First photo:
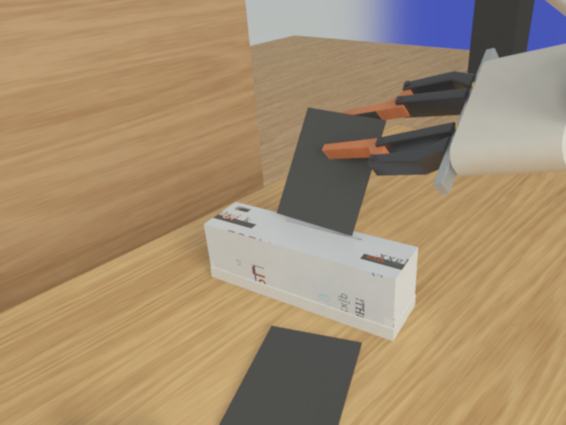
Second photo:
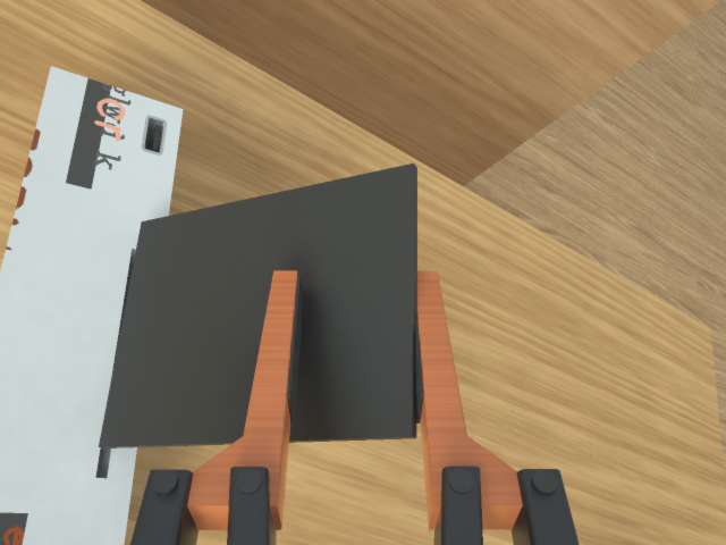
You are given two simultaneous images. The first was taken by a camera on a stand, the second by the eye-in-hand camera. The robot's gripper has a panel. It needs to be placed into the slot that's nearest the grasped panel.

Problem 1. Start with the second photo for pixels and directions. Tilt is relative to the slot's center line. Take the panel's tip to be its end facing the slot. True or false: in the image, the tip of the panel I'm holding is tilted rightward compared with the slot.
False

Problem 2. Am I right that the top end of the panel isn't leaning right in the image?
No

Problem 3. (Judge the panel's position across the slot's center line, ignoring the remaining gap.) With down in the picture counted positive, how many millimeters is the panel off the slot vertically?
-7 mm

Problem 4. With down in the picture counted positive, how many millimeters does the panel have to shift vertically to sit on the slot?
7 mm

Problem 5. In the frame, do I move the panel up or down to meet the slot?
down

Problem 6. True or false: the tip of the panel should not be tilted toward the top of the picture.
True
